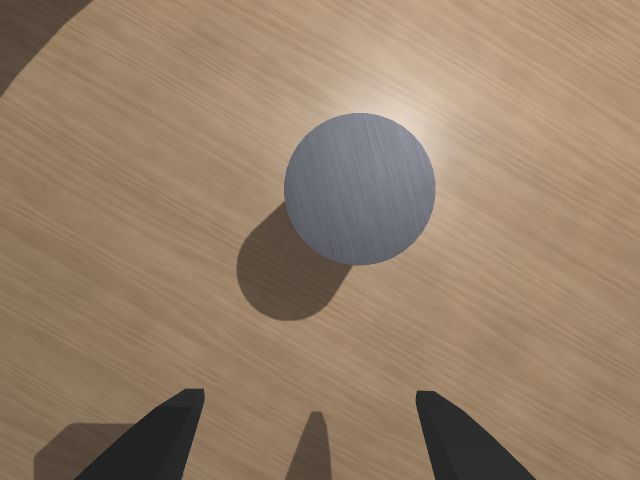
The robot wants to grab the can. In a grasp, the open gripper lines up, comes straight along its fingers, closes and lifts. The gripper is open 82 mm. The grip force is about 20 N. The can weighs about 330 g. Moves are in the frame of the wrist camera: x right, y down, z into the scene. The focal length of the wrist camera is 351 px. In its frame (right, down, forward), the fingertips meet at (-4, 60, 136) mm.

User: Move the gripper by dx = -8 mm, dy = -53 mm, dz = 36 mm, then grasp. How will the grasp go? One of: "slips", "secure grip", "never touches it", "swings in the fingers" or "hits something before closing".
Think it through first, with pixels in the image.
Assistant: Open fingertips: (212, 251) and (380, 254)
Their height above the table: 103 mm
Way in: a finger hits the can at (385, 257).
Answer: hits something before closing

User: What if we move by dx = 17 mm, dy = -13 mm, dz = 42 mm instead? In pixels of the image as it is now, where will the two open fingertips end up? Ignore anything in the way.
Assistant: (265, 330) and (426, 333)

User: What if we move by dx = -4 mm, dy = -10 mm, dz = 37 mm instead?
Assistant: (220, 339) and (387, 341)

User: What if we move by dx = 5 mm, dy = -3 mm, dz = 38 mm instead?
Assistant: (239, 354) and (405, 356)

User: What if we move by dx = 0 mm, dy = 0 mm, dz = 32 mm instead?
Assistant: (226, 364) and (397, 366)

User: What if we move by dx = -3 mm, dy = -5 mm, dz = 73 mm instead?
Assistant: (240, 331) and (377, 333)

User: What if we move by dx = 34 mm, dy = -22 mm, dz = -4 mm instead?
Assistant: (292, 339) and (509, 342)
